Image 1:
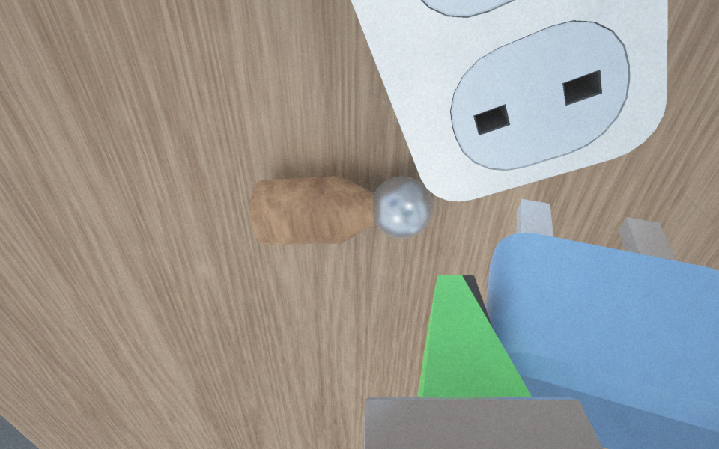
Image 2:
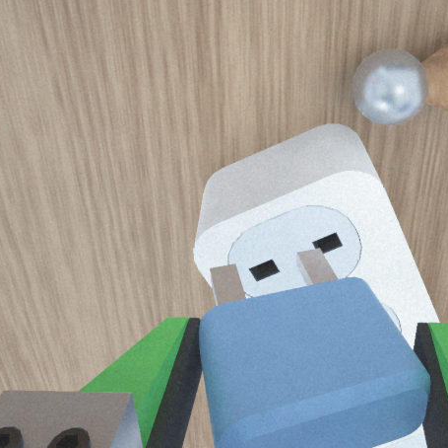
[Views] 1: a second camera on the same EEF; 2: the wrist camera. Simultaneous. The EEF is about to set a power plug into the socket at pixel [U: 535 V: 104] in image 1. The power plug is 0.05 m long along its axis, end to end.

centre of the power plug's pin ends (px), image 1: [583, 215]
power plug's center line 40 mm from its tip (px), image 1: [616, 368]
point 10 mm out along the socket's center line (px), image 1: [546, 118]
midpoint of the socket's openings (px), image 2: [295, 257]
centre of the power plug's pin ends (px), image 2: [266, 263]
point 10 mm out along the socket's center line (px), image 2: [298, 278]
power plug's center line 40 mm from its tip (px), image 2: [317, 390]
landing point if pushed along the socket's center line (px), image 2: [264, 211]
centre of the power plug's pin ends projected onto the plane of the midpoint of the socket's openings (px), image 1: [552, 169]

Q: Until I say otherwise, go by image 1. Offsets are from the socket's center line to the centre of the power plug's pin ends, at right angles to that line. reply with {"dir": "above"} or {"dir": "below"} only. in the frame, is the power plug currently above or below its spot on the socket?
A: {"dir": "below"}

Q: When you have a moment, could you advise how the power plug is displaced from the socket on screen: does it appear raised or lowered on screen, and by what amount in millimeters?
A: Lowered, 17.8 mm

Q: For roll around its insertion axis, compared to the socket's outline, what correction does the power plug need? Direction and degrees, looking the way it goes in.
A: Counterclockwise 25°

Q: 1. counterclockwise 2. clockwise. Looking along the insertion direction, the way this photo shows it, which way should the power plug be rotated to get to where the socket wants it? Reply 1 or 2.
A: 1

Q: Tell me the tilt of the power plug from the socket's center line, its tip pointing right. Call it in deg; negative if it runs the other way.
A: 12

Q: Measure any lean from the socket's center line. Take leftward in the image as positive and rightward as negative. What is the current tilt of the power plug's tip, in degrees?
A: -12°

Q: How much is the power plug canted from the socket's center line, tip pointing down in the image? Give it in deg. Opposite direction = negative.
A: -3

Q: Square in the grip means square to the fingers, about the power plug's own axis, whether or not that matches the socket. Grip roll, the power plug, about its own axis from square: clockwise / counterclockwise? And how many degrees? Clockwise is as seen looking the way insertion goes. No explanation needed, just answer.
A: 0 degrees

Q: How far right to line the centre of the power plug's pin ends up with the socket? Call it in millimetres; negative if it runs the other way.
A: -9.5

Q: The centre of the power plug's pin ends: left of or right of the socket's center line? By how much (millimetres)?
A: right, 9.5 mm

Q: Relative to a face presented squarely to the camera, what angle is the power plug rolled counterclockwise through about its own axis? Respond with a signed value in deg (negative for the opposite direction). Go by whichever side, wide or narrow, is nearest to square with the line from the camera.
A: -28

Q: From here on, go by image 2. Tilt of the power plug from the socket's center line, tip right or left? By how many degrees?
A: left, 12 degrees

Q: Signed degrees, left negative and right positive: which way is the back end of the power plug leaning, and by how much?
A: +12°
